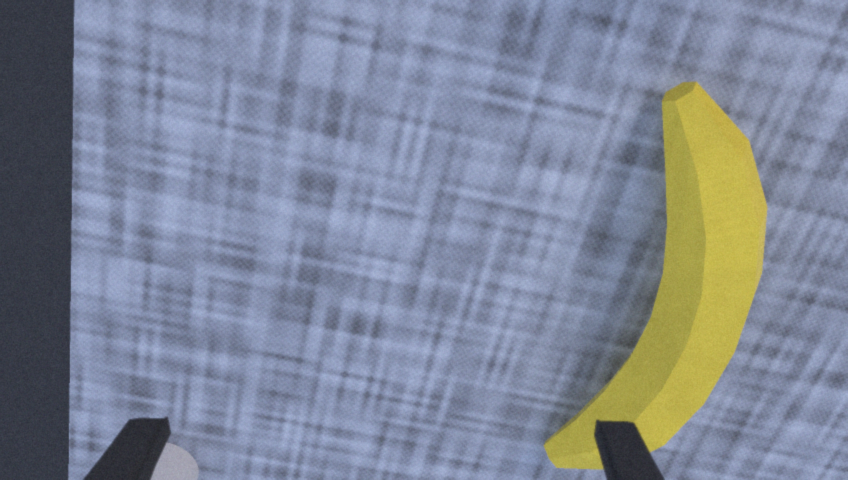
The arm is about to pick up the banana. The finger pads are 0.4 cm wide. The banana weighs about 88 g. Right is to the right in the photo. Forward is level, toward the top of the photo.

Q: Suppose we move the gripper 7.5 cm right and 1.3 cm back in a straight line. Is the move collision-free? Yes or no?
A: Yes
